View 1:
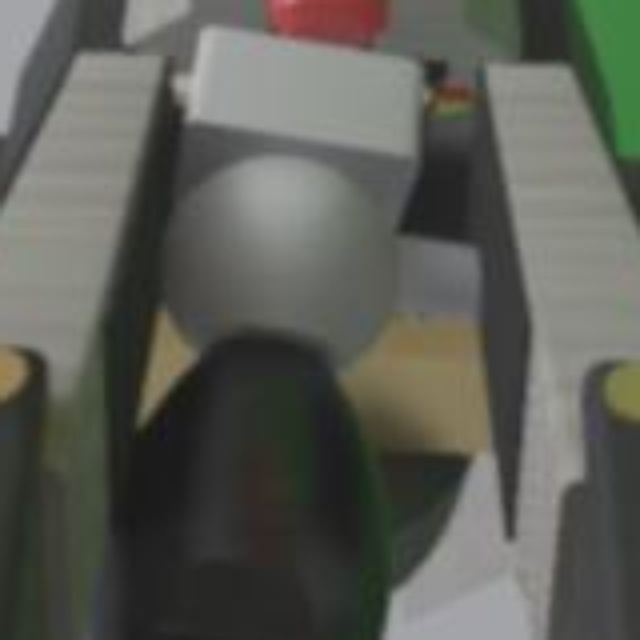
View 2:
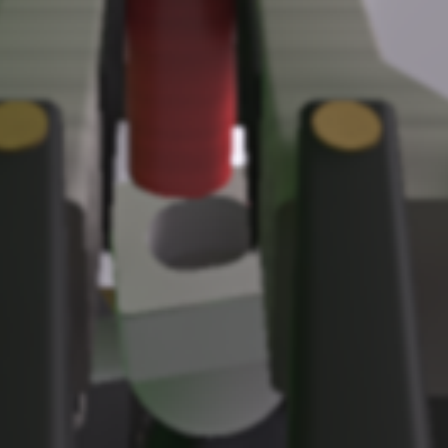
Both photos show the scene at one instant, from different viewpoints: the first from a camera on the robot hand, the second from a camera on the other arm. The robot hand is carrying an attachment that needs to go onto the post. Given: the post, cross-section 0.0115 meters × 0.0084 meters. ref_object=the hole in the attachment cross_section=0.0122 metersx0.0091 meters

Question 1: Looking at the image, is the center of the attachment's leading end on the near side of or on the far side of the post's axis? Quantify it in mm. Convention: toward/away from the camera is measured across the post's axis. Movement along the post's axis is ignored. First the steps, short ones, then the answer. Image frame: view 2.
Leading end at (202, 232), post at (179, 182)
Gap along the axis ≈ 6.2 mm
Pushed straight on, it lands at (202, 183)
Its miss has a component of 1.4 px to the near side
Scale that way ≈ 6.48 px/mm
Offset = 1.4 / 6.48 = 0.2 mm
So: Near side, 0.2 mm
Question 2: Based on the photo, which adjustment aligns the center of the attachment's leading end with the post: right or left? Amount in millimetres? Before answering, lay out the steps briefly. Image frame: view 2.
Leading end at (202, 232), post at (179, 182)
Gap along the axis ≈ 6.2 mm
Pushed straight on, it lands at (202, 183)
Its miss has a component of 23.0 px right
Scale that way ≈ 9.26 px/mm
Offset = 23.0 / 9.26 = 2.5 mm
So: Left, 2.5 mm
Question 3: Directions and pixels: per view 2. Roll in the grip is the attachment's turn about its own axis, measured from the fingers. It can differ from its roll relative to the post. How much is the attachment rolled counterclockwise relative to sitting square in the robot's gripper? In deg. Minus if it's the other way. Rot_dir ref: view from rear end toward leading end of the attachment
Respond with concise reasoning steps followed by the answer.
Across its leading end, its midline runs from (110, 246) to (292, 217)
Square in the fingers, that would run from (110, 235) to (294, 229)
So it's rolled about 8° clockwise
So: -8
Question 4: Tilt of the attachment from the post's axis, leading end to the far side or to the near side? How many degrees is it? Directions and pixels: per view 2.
Near side, 9°
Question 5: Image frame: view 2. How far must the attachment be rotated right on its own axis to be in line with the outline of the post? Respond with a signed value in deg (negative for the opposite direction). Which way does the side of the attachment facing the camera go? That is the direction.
-8
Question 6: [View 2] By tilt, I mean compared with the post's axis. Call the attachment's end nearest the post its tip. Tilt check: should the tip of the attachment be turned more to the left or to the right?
right
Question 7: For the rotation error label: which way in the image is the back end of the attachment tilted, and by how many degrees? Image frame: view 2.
Right, 4°
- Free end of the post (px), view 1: (330, 35)
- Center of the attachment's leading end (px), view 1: (302, 95)
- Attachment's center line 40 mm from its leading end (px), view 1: (242, 565)
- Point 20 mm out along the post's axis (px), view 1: (325, 243)
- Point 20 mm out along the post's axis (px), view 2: (179, 334)
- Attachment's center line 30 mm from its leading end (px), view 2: (218, 412)
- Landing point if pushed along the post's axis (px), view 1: (304, 36)
